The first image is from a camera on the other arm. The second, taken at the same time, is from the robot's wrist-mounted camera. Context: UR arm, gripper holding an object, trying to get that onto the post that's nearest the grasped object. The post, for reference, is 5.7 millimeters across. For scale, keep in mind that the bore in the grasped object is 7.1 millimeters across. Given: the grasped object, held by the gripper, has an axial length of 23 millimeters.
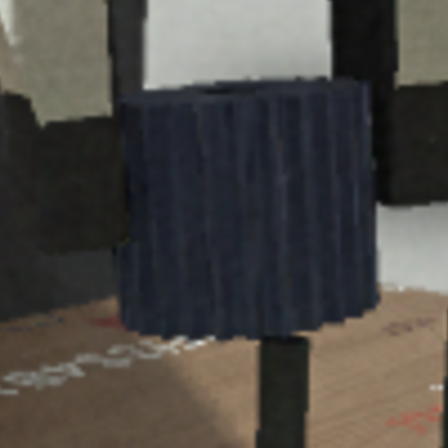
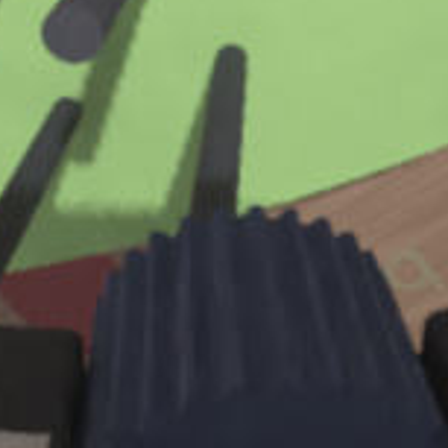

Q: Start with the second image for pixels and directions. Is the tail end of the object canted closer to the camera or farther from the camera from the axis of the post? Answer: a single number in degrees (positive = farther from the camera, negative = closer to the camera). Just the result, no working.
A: -1

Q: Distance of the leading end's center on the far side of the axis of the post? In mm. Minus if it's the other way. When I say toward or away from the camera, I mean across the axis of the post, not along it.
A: -0.6

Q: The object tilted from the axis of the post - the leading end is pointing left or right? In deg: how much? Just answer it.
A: left, 6°

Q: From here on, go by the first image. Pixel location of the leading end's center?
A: (249, 307)

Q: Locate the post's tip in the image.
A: (284, 338)

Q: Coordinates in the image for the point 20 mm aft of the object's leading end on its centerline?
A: (236, 122)

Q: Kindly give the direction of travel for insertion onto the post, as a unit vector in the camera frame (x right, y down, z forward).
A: [-0.06, 0.96, 0.28]

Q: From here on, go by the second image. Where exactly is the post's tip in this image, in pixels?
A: (201, 300)

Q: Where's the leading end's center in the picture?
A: (244, 322)

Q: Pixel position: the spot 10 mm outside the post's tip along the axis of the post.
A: (192, 364)

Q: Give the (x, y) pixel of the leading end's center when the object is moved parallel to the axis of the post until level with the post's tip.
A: (245, 299)

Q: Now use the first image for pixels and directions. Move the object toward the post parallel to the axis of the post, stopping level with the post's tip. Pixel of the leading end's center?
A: (248, 341)
